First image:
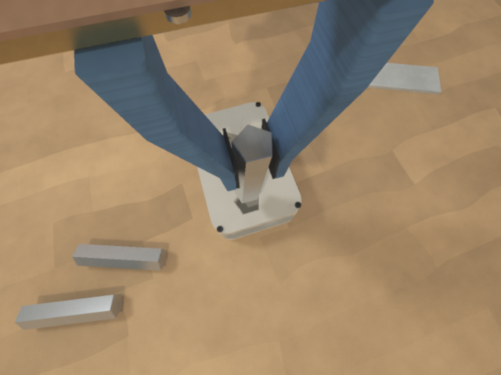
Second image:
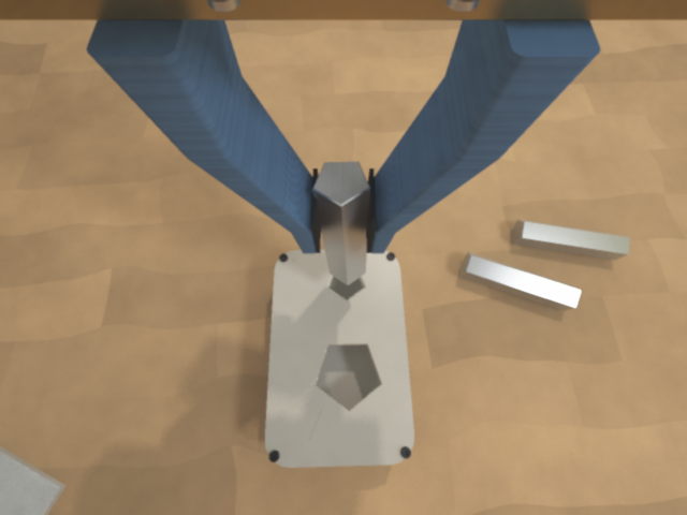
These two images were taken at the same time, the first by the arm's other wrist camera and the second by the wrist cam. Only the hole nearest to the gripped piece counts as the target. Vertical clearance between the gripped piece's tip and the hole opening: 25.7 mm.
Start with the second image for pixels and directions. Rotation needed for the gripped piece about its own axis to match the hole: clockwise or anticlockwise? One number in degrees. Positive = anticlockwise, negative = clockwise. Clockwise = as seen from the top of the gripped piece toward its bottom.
1

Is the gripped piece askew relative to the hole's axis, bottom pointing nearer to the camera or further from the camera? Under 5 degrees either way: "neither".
neither

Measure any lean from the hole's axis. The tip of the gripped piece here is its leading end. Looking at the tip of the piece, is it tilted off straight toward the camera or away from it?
Toward

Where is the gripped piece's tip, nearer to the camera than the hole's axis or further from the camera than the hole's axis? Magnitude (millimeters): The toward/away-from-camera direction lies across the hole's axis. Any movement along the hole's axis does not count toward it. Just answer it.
nearer, 0.2 mm

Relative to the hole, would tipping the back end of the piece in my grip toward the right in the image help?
Yes

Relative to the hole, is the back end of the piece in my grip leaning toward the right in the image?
No
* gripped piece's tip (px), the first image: (246, 191)
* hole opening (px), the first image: (247, 201)
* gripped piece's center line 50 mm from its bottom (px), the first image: (250, 165)
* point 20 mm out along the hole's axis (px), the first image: (247, 193)
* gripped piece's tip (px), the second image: (347, 268)
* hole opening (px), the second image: (346, 281)
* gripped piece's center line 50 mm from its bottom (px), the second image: (344, 221)
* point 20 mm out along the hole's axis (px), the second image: (347, 271)
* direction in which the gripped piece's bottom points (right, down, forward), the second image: [0.04, 0.42, 0.91]
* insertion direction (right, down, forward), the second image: [-0.02, 0.35, 0.93]
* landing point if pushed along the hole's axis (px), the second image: (346, 281)
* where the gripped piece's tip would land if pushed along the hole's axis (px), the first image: (247, 201)
